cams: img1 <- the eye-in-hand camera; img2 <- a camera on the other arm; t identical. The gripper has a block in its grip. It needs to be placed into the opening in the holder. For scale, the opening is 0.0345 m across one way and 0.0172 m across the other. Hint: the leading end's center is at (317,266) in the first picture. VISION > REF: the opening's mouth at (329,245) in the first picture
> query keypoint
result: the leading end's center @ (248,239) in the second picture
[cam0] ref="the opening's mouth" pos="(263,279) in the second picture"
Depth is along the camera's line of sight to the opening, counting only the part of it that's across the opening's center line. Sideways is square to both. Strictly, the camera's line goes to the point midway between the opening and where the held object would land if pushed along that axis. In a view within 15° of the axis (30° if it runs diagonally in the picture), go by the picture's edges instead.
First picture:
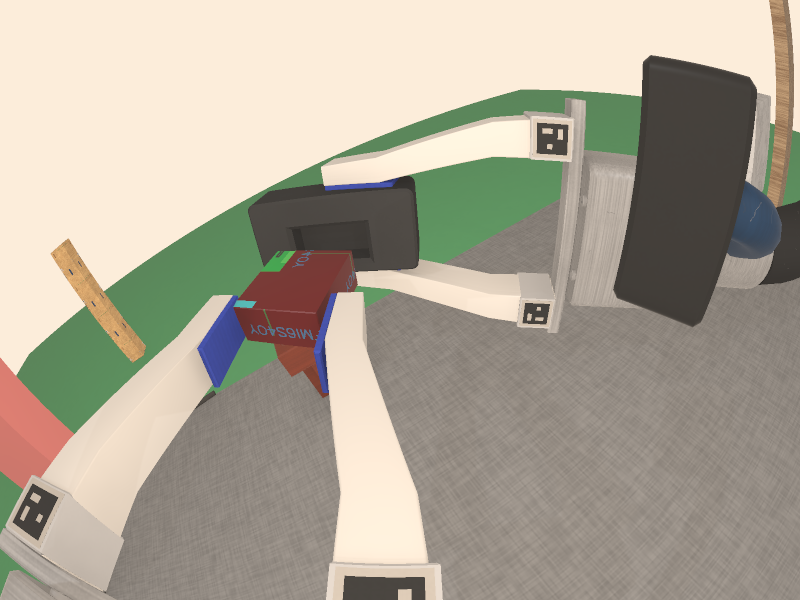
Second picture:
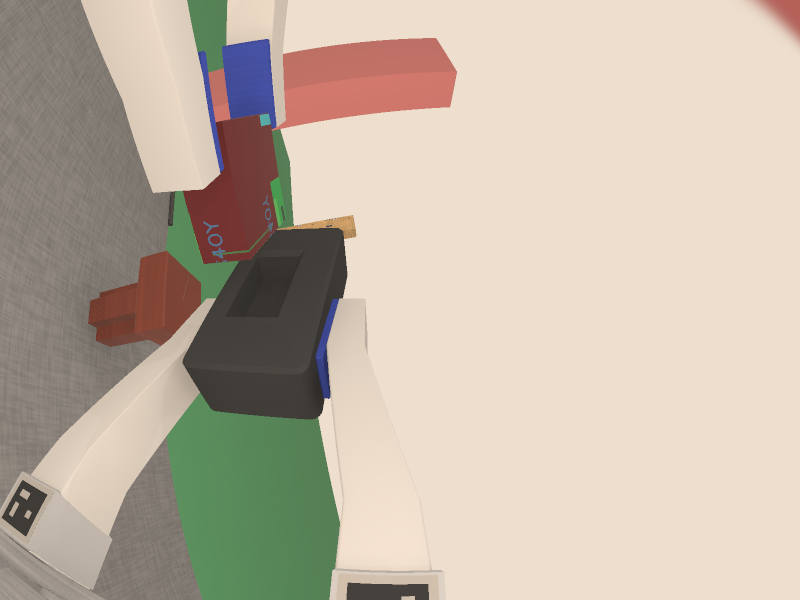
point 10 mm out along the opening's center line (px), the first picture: (324,255)
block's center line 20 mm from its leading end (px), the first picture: (298,295)
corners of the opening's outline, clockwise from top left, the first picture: (290,231), (364,224), (369,259), (298,264)
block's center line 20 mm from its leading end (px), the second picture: (235,180)
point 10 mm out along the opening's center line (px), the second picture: (257,253)
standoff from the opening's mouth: 14.1 mm
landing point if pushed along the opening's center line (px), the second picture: (257,275)
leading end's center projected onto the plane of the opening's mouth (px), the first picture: (325,251)
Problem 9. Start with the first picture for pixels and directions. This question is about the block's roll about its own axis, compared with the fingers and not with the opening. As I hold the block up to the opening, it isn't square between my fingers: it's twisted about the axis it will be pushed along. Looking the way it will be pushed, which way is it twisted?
Counterclockwise
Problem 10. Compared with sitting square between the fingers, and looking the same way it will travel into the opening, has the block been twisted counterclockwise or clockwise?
counterclockwise
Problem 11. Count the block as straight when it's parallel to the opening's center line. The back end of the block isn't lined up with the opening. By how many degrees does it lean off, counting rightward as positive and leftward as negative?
-4°
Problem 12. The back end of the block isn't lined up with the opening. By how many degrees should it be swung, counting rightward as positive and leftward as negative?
+4°
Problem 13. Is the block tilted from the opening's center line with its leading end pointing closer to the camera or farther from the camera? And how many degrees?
7 deg closer
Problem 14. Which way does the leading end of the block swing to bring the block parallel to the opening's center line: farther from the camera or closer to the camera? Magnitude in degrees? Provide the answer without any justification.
7 deg farther
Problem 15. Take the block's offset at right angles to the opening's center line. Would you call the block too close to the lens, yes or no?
No
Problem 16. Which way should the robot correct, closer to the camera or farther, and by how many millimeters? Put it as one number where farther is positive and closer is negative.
-4.0 mm
